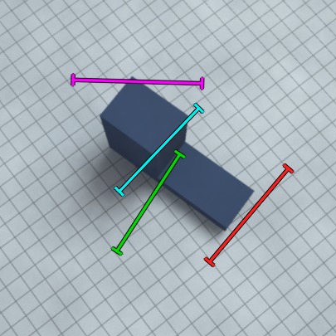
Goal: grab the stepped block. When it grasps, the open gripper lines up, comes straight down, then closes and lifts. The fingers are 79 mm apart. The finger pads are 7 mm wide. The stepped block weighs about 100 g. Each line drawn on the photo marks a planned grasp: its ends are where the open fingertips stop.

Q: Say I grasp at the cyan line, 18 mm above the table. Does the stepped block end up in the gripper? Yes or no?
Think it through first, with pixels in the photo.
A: Open fingertips: (119, 191) and (198, 108)
Way in: clear.
The fingers overlap it by 46 mm from their tips.
Width at the pads: 32 mm
Once gripped, the pads press on it about 5° from head-on.
Weight: about 100 g
Center of mass: (159, 144), 1 mm horizontally from the middle of where it's gripped
The pads can hold that.
Answer: Yes
